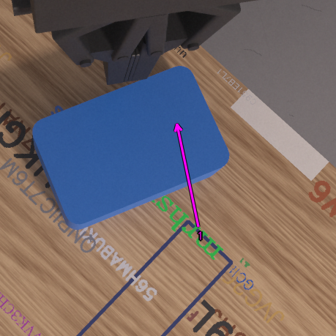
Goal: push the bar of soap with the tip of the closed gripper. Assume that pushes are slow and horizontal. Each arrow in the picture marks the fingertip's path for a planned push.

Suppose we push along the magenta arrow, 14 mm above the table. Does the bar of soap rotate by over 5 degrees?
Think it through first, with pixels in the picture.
The push goes from (198, 226) to (177, 124).
In the picture, it goes mostly up.
The center of mass is at (127, 149).
The push's line passes right of the center of mass.
Pushing up, right of the center of mass, turns it counterclockwise.
Answer: Yes
